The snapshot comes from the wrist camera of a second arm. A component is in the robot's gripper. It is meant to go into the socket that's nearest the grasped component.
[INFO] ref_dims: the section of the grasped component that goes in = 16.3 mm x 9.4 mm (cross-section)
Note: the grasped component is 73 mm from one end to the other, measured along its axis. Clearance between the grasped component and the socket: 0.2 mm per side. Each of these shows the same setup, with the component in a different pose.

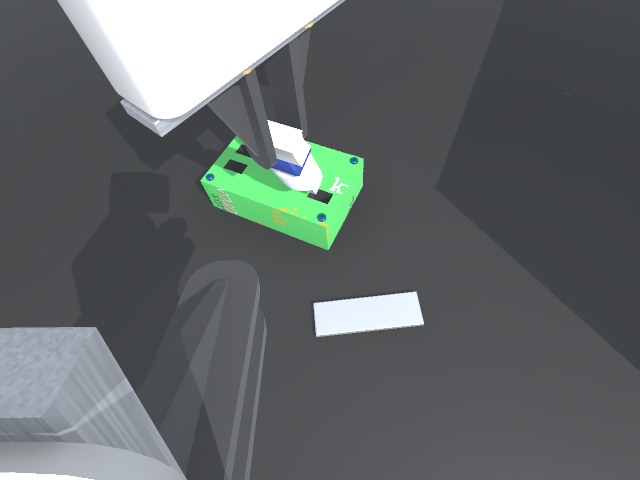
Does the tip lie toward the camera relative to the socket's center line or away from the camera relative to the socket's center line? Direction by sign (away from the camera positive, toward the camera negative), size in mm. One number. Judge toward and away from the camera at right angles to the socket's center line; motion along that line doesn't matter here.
-0.1

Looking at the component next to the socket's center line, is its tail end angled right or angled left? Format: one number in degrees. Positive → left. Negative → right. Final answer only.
11.1

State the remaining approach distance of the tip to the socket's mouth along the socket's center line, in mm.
13.5 mm

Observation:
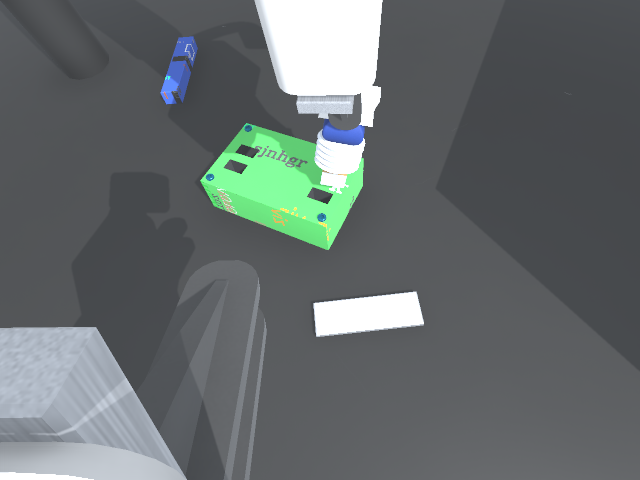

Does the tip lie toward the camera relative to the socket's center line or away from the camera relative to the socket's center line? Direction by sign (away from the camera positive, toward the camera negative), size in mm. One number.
4.0

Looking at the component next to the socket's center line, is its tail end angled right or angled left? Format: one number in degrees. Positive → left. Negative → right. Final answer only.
-10.7

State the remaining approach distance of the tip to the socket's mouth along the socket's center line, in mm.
9.1 mm

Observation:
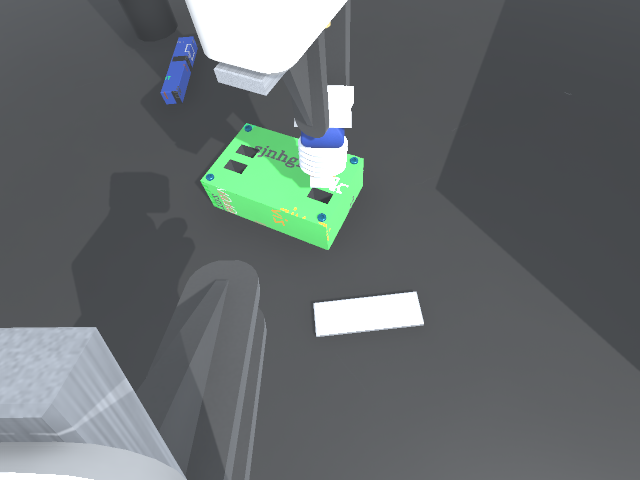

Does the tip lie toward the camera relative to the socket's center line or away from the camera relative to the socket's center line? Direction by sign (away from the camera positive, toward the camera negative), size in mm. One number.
-0.5

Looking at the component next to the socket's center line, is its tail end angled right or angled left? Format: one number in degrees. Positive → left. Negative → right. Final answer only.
-3.9

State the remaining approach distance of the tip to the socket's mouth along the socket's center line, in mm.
14.5 mm

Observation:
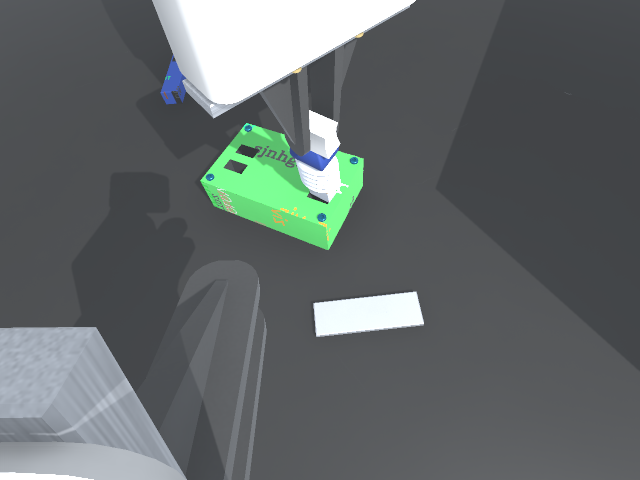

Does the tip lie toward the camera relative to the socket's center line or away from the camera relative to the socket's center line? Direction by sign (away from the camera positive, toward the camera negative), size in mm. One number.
0.9

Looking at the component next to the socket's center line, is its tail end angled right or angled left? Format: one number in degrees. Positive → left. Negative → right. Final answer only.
3.2

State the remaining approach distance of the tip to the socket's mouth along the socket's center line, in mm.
0.7 mm

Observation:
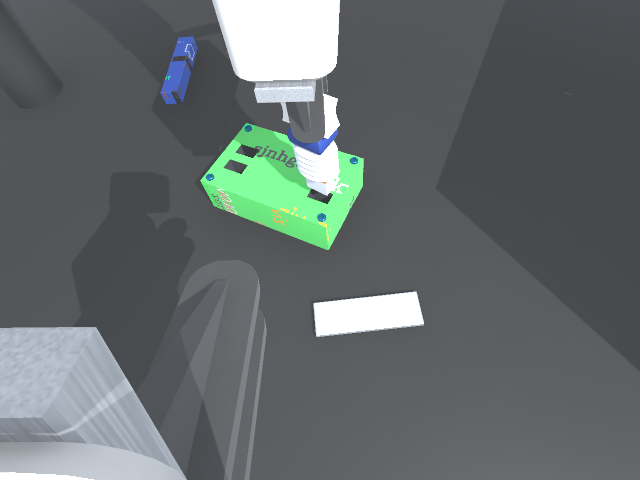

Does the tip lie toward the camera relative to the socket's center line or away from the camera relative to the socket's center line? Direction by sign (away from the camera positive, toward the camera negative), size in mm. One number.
-1.0

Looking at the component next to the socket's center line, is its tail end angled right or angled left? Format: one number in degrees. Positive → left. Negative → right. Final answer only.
1.7

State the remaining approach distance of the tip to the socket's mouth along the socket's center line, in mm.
10.7 mm

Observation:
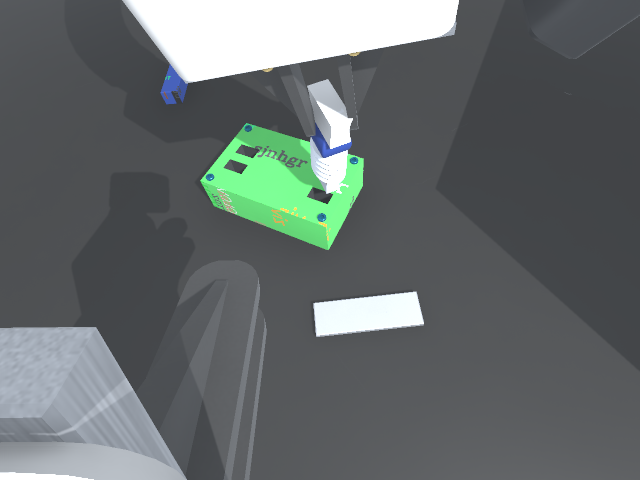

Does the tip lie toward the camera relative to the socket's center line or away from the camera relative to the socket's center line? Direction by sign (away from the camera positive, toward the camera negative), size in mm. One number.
3.2

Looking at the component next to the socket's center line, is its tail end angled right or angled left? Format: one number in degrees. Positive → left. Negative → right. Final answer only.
-3.5

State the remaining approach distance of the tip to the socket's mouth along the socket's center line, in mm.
8.9 mm

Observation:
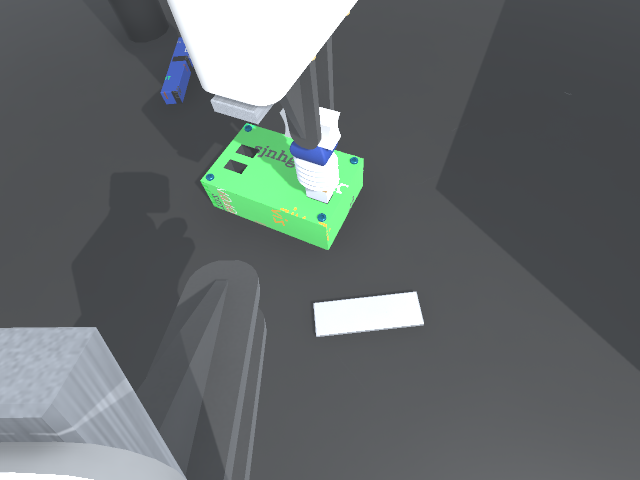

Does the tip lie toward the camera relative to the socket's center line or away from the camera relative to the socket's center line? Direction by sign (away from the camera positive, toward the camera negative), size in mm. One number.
0.0

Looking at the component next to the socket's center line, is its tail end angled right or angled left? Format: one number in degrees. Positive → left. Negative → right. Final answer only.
0.0

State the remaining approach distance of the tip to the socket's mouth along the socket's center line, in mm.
0.2 mm

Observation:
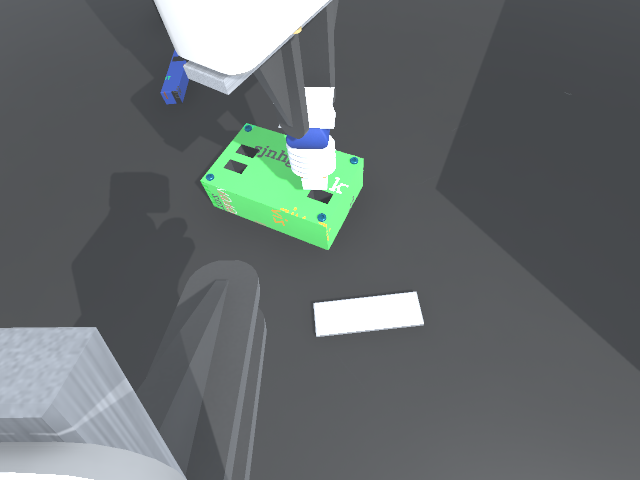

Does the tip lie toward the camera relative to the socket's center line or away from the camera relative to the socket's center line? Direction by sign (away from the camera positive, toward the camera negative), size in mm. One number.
1.2

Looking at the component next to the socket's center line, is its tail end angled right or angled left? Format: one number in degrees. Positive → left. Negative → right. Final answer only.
0.0

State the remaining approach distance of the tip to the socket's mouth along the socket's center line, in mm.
11.0 mm
